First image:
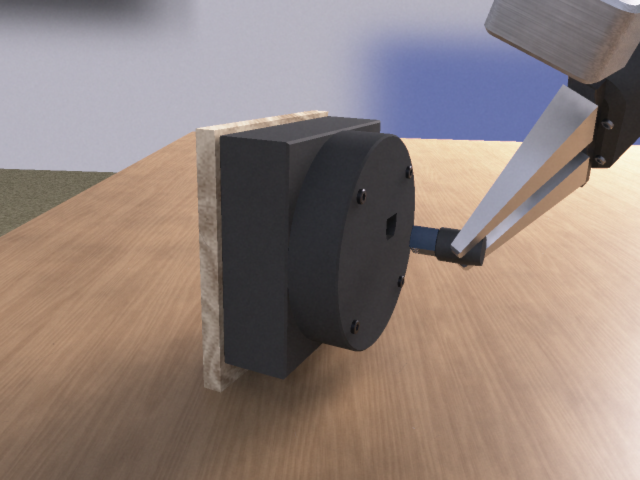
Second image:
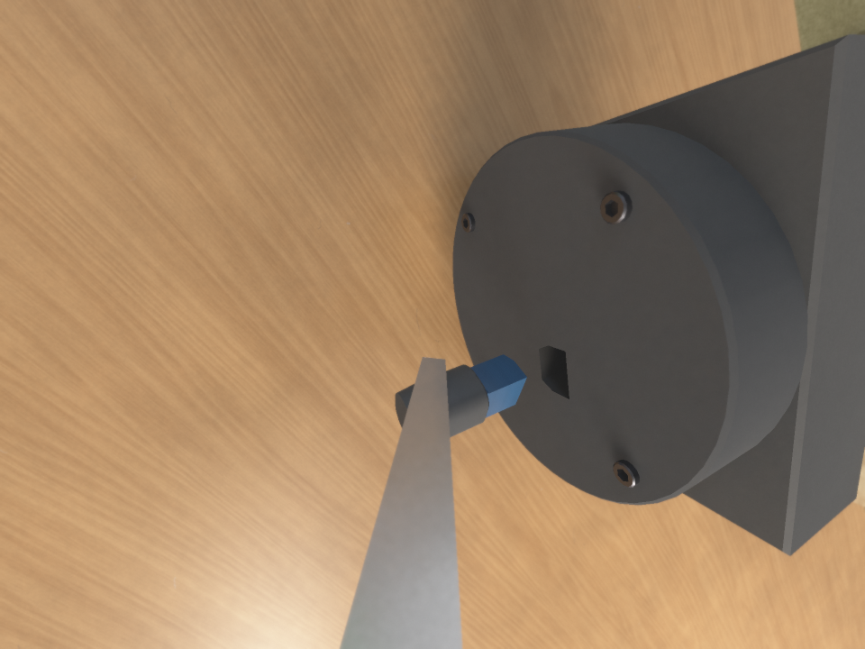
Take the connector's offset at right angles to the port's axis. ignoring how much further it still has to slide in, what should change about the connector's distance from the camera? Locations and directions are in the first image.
make it closer
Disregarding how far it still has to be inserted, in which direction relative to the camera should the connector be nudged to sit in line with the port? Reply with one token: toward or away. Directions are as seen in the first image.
toward
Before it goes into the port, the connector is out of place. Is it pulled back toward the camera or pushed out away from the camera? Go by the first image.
Pushed out
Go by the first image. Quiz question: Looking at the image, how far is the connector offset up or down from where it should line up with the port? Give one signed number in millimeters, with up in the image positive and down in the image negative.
-4 mm
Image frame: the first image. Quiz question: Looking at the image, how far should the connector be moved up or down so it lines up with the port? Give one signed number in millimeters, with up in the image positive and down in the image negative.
+4 mm
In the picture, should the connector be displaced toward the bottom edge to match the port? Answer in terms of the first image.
No
